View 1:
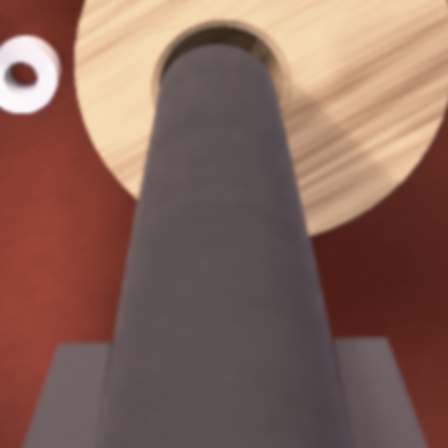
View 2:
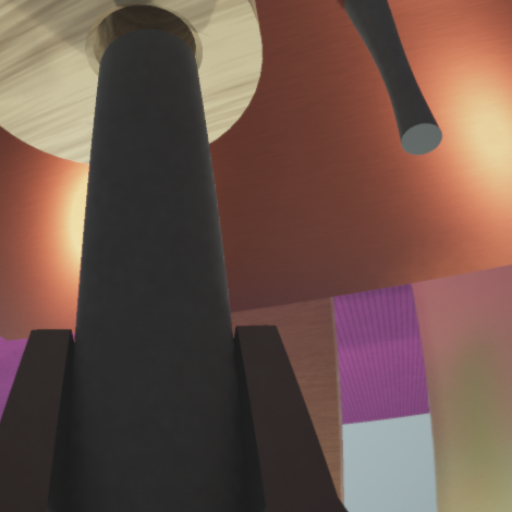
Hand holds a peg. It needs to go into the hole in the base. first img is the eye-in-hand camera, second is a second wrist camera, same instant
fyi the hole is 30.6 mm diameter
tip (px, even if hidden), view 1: (217, 98)
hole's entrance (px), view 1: (222, 88)
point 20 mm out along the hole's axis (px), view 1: (232, 114)
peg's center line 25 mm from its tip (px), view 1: (218, 144)
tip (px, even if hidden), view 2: (148, 67)
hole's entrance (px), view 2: (143, 52)
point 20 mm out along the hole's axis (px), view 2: (137, 95)
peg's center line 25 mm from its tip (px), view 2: (149, 122)
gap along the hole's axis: 7.5 mm
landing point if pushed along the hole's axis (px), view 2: (150, 52)
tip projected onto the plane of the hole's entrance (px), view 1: (214, 89)
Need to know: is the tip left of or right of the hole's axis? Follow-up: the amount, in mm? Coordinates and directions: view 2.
1.9 mm right
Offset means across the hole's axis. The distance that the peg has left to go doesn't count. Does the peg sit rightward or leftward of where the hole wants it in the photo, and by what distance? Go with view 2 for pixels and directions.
Rightward, 1.9 mm
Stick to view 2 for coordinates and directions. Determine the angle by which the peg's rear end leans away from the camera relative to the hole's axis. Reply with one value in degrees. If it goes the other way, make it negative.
-5
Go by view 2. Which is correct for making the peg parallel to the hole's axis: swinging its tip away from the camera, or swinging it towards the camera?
towards
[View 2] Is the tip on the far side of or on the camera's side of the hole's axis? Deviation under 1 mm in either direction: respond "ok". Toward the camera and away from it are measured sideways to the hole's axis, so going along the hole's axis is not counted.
ok
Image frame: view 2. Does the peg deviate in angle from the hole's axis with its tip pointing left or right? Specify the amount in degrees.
5° left
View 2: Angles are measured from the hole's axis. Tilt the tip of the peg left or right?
Right
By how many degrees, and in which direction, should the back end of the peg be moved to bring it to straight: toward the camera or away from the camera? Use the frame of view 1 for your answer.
3°, toward the camera
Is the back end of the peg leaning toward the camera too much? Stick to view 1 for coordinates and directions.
No
